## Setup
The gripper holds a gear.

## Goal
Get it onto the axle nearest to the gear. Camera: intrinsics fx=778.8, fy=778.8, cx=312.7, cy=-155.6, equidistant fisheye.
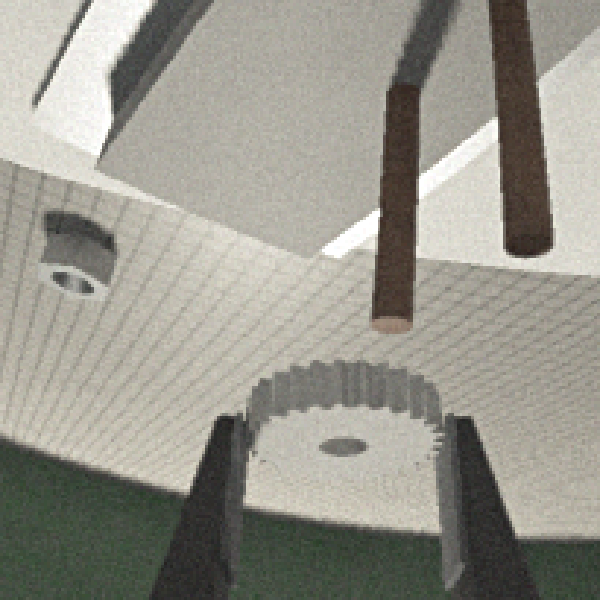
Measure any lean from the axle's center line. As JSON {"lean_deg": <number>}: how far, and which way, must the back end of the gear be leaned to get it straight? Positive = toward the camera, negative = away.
{"lean_deg": -10}

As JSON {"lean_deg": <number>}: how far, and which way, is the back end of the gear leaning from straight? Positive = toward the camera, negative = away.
{"lean_deg": 10}

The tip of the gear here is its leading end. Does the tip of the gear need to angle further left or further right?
Further right

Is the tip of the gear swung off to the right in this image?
No.

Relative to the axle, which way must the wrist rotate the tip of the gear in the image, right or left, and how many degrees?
Right, 5 degrees

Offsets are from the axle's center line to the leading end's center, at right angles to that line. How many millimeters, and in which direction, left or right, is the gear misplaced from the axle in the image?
6.3 mm, left

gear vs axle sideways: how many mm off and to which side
6.3 mm, left

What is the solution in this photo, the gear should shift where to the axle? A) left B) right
B
